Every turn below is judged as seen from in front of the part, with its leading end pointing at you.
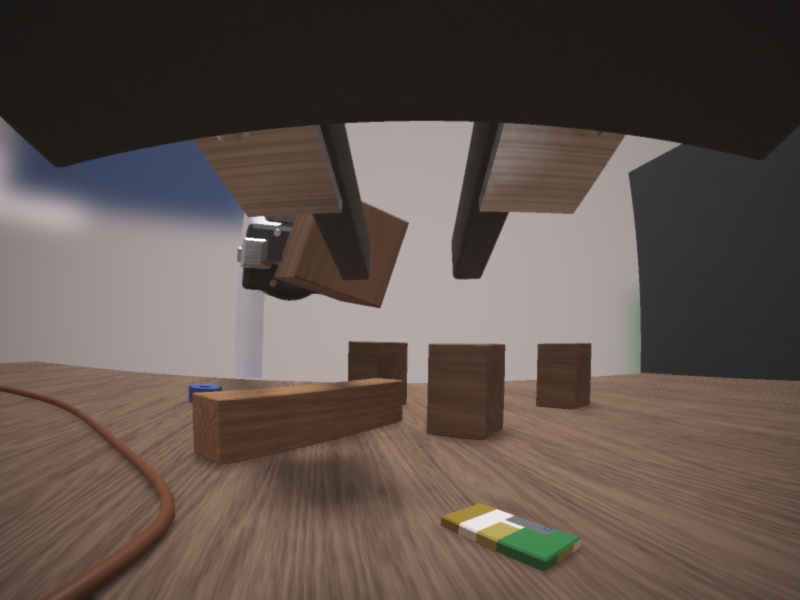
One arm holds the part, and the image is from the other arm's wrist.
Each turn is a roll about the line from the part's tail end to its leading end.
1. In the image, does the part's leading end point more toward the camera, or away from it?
toward
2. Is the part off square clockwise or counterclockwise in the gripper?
clockwise
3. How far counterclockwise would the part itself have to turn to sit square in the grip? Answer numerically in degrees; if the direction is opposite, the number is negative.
+15
